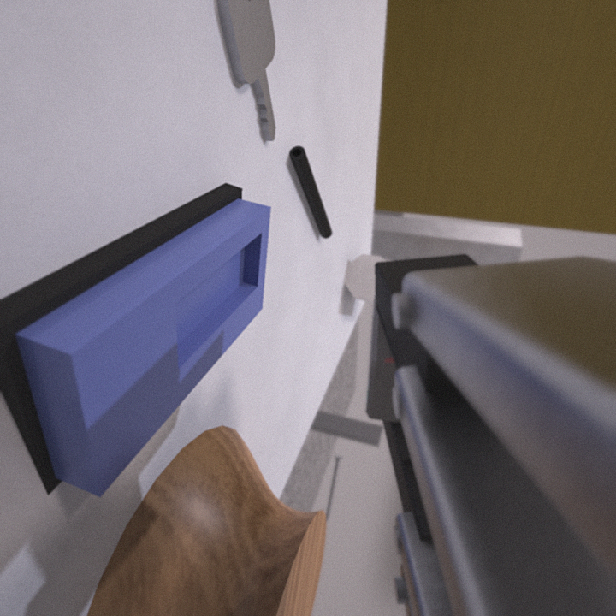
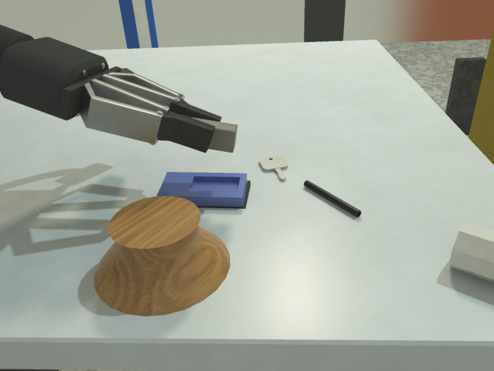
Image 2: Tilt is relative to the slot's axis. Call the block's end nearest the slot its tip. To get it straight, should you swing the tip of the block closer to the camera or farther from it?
farther
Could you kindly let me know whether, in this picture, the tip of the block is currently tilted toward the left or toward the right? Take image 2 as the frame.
The tip is tilted toward the left.
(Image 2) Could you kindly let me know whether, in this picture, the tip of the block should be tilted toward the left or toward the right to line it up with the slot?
The tip should be tilted toward the right.
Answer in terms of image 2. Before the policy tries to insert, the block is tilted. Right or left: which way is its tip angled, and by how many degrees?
Left, 11.3 degrees
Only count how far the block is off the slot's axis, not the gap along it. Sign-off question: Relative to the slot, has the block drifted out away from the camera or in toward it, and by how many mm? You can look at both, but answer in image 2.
Out away from the camera, 1.0 mm
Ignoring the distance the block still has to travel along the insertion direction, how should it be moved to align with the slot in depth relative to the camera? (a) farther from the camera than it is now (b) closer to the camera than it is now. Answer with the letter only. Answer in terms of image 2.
b
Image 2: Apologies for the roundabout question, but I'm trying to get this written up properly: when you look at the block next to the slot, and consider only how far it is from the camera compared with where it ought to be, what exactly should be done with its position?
Move it closer to the camera
